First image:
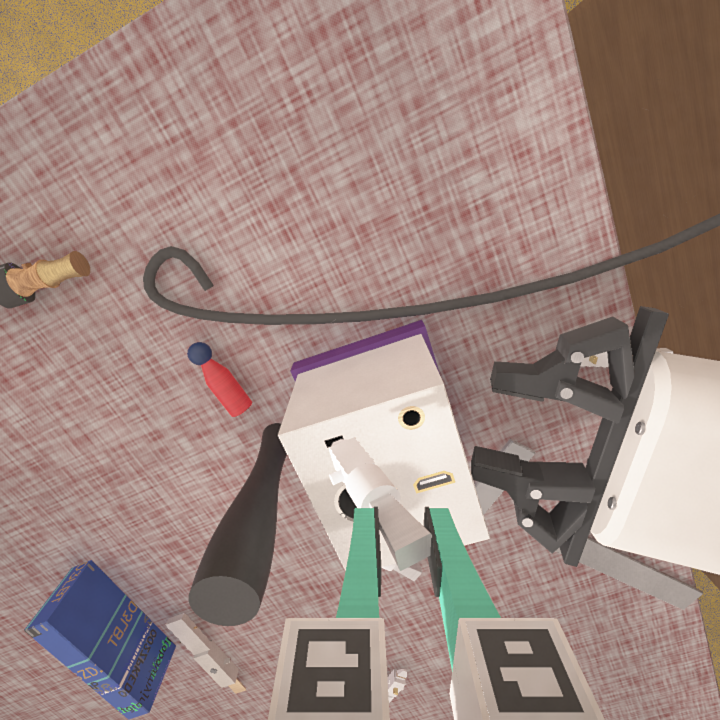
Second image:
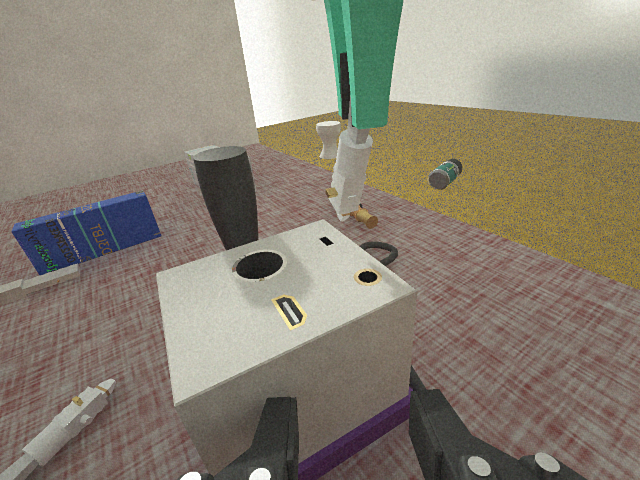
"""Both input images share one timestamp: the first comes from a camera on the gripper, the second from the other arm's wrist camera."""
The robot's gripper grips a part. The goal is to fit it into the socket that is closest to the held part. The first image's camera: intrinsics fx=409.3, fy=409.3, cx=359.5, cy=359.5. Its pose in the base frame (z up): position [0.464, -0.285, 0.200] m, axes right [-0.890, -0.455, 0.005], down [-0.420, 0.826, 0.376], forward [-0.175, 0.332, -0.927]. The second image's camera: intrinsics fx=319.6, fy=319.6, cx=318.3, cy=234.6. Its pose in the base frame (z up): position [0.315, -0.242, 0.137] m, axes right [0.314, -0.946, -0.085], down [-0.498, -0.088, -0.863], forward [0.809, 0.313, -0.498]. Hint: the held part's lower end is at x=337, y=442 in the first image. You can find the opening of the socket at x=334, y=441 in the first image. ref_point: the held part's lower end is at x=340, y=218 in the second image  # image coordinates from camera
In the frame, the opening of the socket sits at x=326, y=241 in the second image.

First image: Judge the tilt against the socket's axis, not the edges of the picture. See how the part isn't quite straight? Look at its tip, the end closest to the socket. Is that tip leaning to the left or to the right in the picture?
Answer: Left

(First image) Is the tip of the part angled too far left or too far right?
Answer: Too far left

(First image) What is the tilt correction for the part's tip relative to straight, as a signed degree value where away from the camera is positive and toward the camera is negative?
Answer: -8.7°

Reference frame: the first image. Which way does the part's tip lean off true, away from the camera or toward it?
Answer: Away

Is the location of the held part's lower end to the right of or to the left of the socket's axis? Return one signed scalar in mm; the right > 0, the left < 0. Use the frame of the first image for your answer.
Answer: 1.2

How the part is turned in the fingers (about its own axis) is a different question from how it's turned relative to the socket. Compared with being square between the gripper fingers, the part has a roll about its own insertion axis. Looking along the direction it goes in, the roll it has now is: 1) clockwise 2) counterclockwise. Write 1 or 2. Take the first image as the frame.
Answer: 2

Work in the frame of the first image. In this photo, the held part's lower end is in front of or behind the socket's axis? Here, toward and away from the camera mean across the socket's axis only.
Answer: in front

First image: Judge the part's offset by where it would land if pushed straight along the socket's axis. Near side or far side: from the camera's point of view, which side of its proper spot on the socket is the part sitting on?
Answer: Near side

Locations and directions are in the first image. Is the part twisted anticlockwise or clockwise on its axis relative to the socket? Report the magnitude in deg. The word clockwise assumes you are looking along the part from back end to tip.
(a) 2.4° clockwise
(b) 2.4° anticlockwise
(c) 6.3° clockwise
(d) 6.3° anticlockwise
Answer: c
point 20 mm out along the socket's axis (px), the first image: x=331, y=473
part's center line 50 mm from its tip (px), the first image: x=398, y=527
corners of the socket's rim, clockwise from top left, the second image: x=318, y=238, x=325, y=236, x=334, y=243, x=326, y=246
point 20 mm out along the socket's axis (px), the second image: x=322, y=200
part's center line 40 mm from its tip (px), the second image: x=356, y=136
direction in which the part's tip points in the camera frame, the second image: [-0.08, 0.65, 0.76]
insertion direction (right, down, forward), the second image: [0.08, 0.86, 0.50]
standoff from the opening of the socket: 11.0 mm
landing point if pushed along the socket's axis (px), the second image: x=341, y=240
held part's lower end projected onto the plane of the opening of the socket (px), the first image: x=338, y=426

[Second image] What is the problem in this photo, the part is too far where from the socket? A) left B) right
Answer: B

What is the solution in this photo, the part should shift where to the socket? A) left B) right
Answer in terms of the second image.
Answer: A

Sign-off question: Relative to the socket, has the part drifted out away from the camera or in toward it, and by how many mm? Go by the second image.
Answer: In toward the camera, 0.7 mm

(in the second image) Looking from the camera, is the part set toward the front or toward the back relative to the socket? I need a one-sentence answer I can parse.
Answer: It is set toward the front.
